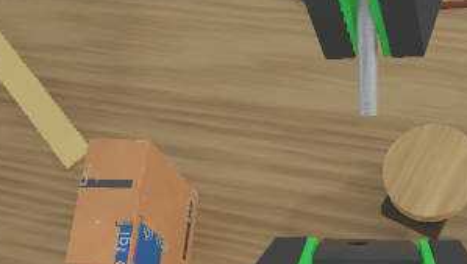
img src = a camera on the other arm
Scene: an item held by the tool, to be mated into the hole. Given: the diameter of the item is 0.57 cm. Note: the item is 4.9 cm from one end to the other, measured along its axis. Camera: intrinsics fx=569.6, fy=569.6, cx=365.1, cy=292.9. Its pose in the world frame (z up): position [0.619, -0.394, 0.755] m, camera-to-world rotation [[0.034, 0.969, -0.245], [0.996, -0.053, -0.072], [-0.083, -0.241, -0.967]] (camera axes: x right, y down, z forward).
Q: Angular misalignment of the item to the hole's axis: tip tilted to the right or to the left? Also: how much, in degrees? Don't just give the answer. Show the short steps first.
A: Tip at [368, 115]
20 mm back along its center line: [367, 39]
If it were straight, that would be at [370, 39]
The difference has a component of 2.9 px to the left
At about 3.66 px/mm, that's 2.9 / 3.66 = 0.8 mm
Its tail end leans asin(0.8 / 20) = 2° that way, so its tip points to the right
Answer: Right, 2°

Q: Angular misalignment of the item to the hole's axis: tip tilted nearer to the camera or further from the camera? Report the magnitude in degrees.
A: 0°

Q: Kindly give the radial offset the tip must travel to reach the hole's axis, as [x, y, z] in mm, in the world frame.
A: [4.9, -2.0, 9.0]

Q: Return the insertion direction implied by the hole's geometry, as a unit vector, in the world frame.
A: [0.87, -0.09, -0.49]
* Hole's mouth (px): [357, 242]
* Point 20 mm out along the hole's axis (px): [358, 170]
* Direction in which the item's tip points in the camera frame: [0.02, 0.96, 0.28]
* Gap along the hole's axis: 34.6 mm
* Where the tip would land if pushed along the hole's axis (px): [366, 236]
